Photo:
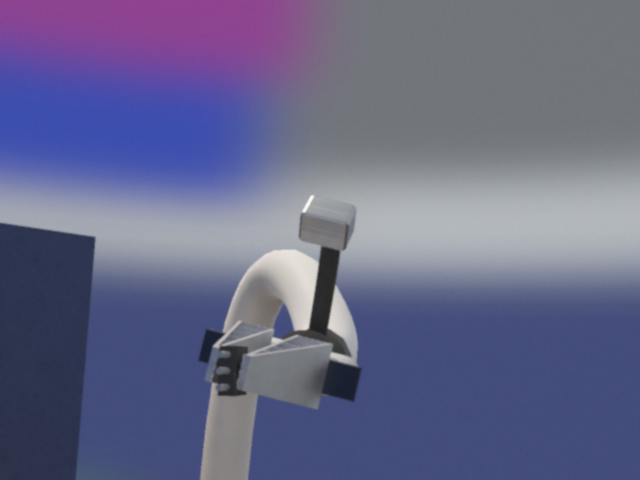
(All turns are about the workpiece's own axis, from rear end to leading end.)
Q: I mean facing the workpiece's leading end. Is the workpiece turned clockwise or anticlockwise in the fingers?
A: anticlockwise

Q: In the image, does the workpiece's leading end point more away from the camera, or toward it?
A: toward

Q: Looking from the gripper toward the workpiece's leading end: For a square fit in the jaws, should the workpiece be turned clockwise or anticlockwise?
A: anticlockwise

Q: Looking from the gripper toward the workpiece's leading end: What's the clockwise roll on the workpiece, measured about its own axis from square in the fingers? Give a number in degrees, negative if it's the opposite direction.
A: 13
